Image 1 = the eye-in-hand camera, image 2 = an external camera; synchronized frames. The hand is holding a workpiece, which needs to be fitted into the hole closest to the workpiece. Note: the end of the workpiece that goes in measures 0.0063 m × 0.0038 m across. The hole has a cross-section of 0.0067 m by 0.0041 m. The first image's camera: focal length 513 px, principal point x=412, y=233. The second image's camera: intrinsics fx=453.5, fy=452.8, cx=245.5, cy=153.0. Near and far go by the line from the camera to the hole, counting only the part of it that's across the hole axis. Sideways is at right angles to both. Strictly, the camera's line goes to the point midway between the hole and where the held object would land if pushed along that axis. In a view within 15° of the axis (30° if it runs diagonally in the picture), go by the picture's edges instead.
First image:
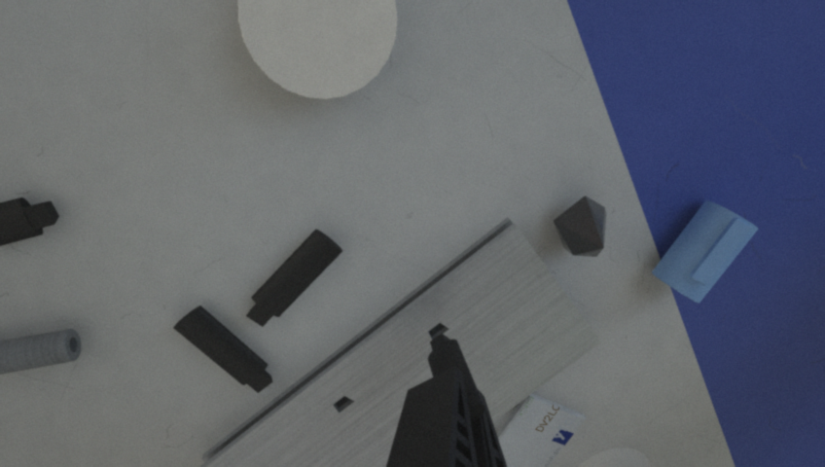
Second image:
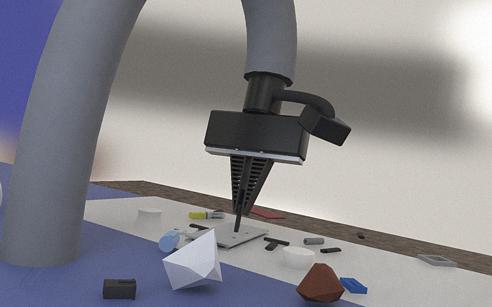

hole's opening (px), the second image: x=233, y=237
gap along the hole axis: 7.5 mm
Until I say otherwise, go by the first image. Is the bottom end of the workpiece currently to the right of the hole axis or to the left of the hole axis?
left
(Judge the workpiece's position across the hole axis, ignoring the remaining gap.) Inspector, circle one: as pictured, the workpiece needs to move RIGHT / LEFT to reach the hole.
Right
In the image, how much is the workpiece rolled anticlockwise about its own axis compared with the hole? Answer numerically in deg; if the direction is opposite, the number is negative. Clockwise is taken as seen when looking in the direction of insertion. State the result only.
0
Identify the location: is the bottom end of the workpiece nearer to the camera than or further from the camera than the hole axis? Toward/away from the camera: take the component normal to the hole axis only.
nearer
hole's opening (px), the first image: x=437, y=331
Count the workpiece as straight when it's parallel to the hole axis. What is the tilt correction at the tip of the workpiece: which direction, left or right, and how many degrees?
Left, 2°
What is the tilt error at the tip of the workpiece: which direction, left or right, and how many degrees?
Right, 2°
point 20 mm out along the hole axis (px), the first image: x=454, y=369
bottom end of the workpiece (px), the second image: x=236, y=232
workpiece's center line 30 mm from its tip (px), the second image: x=240, y=208
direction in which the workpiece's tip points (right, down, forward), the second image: [-0.17, 0.98, 0.02]
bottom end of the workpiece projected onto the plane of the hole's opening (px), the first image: x=433, y=327
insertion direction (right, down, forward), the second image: [-0.13, 0.99, 0.03]
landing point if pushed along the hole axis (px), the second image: x=235, y=238
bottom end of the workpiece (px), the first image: x=439, y=341
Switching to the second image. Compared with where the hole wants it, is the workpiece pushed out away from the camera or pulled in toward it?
Pulled in
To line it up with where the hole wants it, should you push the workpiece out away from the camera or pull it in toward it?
Push out
